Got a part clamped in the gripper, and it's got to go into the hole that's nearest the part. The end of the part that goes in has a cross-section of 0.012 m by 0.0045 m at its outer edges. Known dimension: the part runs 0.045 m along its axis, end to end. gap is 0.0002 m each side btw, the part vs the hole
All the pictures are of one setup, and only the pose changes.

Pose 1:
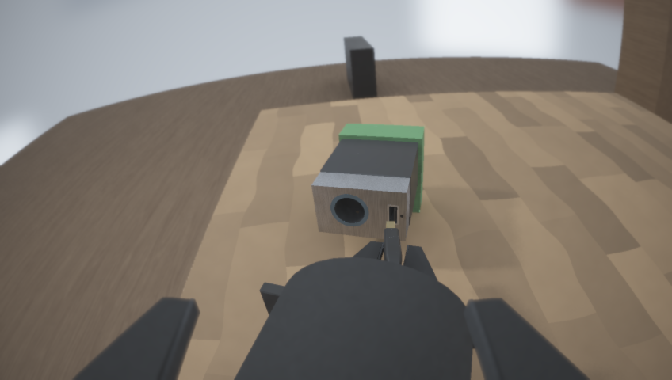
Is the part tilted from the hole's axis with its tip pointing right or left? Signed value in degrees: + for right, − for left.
-9
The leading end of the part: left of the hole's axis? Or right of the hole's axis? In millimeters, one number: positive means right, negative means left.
1
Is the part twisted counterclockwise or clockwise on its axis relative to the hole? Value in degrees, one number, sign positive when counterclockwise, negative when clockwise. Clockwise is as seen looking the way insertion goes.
0
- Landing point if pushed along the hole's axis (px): (395, 212)

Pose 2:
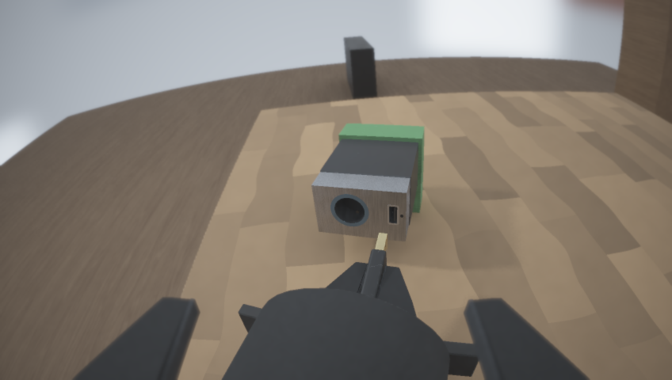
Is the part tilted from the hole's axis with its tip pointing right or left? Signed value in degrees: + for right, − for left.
-3
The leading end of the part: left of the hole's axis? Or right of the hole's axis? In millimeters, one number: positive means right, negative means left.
-1
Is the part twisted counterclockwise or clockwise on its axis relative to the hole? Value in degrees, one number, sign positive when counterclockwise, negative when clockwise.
-1
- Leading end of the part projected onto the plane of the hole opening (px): (391, 210)

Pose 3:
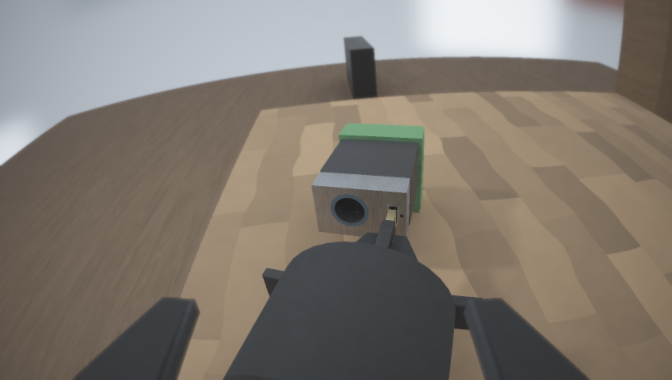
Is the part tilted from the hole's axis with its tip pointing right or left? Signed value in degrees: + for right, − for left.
0
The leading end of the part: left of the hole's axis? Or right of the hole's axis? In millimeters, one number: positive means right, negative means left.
0
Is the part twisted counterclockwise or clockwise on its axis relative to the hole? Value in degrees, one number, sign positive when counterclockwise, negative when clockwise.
0
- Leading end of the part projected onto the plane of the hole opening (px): (393, 215)

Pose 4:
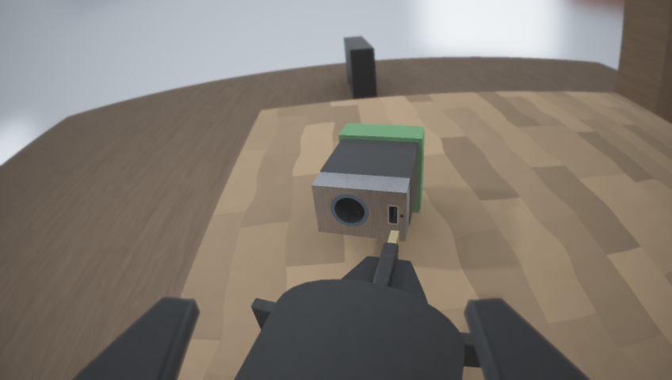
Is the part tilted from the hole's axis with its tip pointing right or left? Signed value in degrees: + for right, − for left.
0
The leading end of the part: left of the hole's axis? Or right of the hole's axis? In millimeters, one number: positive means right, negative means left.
4
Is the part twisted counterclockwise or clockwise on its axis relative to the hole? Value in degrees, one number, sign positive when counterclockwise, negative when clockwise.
0
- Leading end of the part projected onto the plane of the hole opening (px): (401, 214)
